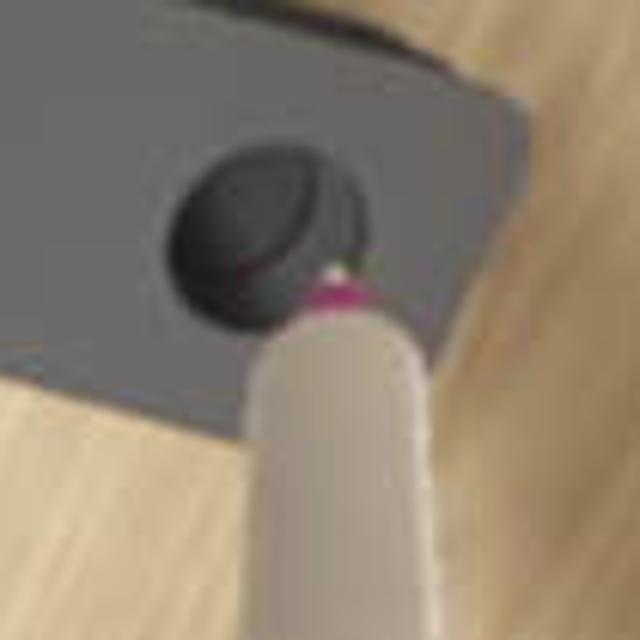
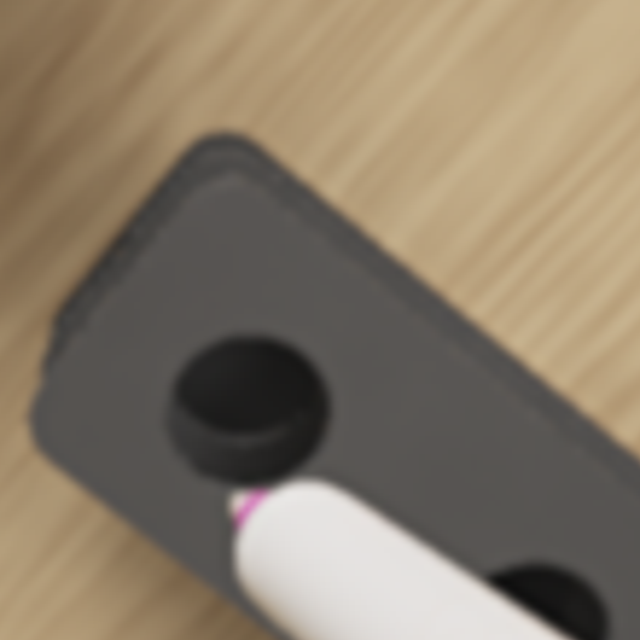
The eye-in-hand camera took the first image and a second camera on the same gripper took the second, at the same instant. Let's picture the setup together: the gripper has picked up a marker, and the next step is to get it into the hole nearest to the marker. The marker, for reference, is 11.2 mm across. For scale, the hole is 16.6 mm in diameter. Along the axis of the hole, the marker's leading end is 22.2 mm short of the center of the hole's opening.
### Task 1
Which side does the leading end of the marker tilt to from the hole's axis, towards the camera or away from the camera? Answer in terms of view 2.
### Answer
Away
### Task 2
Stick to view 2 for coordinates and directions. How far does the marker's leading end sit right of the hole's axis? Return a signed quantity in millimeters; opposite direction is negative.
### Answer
-1.5
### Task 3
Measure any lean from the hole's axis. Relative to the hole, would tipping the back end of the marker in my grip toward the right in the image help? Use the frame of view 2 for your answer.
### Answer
No
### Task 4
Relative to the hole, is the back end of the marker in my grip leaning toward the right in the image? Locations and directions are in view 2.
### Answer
Yes
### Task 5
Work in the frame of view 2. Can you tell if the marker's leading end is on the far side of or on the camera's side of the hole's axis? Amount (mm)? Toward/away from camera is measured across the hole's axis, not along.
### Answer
1.9 mm to the far side
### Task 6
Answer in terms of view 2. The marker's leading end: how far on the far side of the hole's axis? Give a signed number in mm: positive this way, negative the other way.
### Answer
1.9
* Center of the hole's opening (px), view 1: [265, 241]
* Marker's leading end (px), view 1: [334, 274]
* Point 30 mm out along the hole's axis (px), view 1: [349, 331]
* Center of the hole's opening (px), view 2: [249, 415]
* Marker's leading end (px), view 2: [241, 502]
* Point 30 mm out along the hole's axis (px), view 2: [258, 507]
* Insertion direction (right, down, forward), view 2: [0.03, -0.36, 0.93]
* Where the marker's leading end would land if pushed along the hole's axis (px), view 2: [236, 435]
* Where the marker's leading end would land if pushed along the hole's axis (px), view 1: [273, 212]
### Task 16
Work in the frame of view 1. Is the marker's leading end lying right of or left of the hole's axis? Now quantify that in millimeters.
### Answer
0.3 mm right
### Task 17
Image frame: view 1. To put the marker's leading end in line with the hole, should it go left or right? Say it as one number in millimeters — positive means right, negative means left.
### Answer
-0.3
